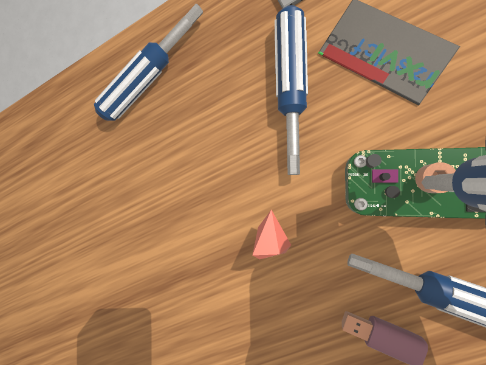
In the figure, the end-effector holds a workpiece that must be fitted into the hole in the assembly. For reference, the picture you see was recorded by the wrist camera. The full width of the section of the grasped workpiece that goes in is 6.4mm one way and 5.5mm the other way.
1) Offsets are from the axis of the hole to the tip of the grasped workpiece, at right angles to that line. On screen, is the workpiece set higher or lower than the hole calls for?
lower
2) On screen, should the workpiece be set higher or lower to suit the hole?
higher
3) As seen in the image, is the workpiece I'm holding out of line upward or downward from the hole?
downward
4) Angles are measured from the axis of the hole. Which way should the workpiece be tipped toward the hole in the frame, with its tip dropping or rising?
dropping
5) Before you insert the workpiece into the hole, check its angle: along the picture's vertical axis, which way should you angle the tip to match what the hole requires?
Down
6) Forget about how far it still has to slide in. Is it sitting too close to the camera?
Yes
